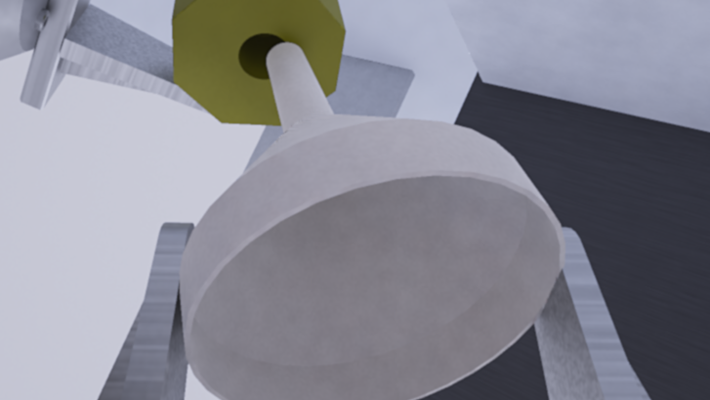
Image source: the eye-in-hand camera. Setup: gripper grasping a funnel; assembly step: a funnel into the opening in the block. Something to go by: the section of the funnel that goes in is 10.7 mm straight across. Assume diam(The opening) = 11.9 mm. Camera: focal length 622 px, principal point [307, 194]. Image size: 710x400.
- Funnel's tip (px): [285, 59]
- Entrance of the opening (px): [264, 57]
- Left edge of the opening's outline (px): [238, 58]
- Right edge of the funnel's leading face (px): [304, 57]
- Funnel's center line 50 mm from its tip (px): [342, 214]
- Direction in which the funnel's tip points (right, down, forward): [-0.22, -0.67, 0.71]
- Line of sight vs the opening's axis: 31 deg
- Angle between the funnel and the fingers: 16 deg
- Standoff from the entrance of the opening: 2.0 mm
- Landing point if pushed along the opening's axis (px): [284, 55]

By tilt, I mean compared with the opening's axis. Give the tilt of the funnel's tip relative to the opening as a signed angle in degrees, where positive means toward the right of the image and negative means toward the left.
-8°

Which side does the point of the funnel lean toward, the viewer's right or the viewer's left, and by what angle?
The viewer's left, 8°
